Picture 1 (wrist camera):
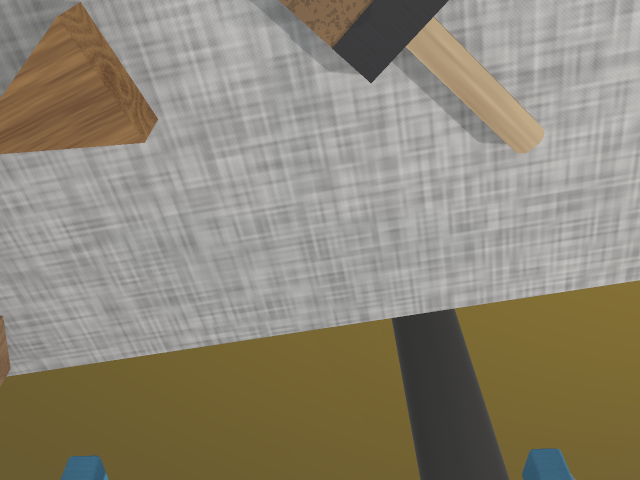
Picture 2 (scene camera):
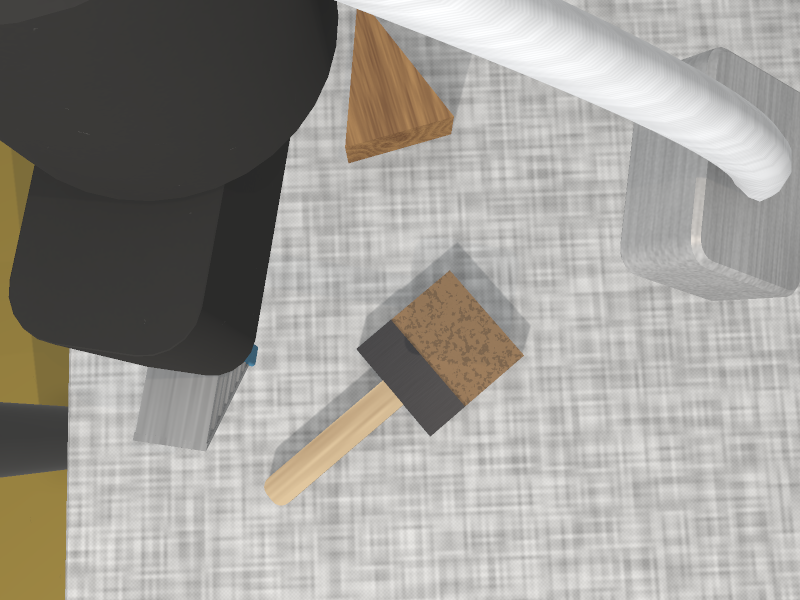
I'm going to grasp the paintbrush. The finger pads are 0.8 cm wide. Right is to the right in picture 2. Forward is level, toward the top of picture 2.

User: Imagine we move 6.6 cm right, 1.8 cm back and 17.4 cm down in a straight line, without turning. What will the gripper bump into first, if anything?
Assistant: Nothing
